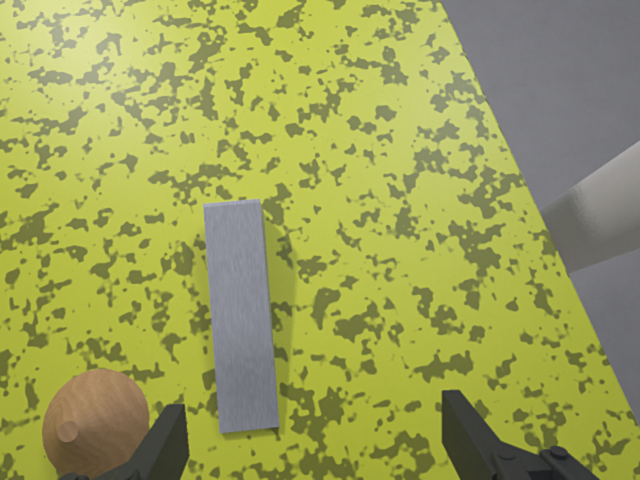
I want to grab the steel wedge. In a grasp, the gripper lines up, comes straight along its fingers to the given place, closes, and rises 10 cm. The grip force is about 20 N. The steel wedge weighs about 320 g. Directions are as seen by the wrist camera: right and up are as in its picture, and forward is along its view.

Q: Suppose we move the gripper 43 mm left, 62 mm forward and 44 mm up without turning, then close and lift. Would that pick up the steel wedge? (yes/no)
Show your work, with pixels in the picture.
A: Open fingertips: [138, 293] and [325, 284]
Their height above the table: 13 mm
Way in: clear.
The fingers overlap it by 5 mm from their tips.
Width at the pads: 29 mm
Once gripped, the pads press on it head-on.
Weight: about 320 g
Center of mass: [240, 286]
The pads can hold that.
Answer: yes

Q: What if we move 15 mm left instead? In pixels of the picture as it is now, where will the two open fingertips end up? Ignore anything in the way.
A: [148, 430] and [402, 416]

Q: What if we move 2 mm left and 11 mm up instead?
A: [182, 399] and [436, 386]
